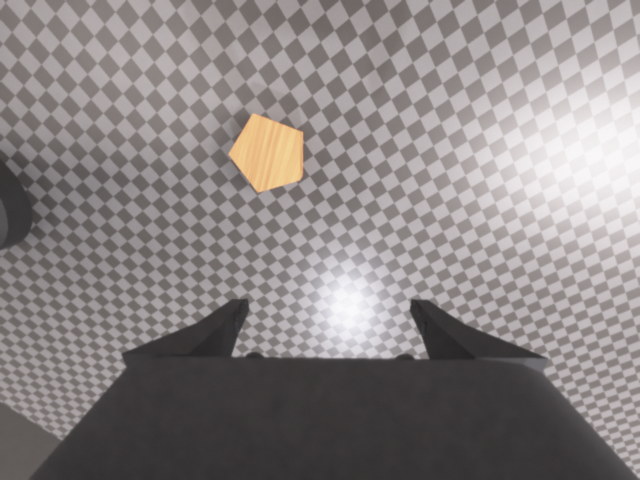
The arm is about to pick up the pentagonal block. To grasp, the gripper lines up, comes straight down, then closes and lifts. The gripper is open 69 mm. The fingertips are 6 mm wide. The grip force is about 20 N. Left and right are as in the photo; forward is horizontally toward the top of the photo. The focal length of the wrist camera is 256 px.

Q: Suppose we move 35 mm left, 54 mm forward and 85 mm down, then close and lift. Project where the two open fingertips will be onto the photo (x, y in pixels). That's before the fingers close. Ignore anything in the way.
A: (224, 157) and (328, 155)

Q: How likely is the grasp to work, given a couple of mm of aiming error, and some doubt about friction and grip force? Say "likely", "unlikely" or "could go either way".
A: likely

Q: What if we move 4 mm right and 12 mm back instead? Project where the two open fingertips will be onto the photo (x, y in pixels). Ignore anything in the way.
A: (261, 326) and (416, 327)

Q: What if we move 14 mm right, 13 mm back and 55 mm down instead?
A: (296, 269) and (404, 269)

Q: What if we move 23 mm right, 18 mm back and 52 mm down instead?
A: (310, 278) and (418, 279)

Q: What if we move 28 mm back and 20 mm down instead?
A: (264, 324) and (392, 325)
